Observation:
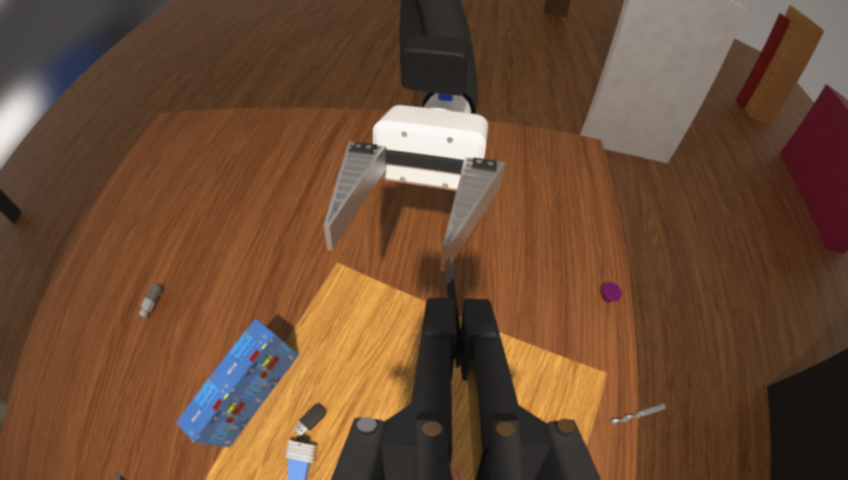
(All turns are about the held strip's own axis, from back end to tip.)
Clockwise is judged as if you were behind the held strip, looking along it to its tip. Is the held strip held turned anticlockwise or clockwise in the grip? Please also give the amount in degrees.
18° clockwise
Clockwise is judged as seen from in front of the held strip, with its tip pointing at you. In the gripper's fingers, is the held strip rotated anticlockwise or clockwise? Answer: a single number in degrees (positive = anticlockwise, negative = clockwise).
+18
